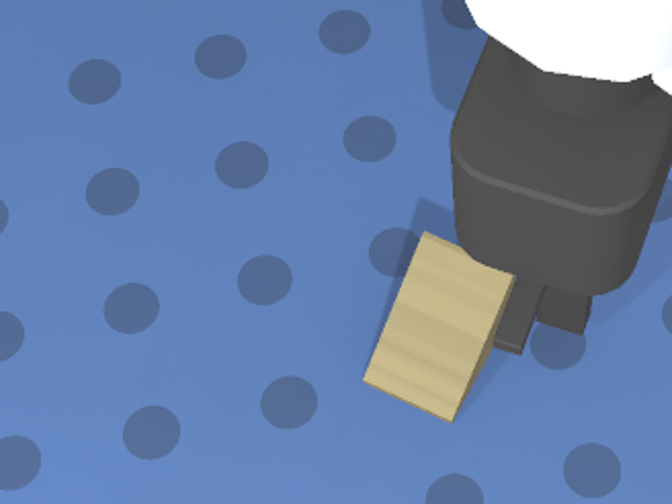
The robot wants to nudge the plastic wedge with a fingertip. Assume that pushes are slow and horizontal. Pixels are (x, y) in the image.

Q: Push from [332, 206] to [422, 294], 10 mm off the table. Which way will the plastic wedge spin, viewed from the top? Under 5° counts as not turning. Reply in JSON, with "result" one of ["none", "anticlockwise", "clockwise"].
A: {"result": "none"}
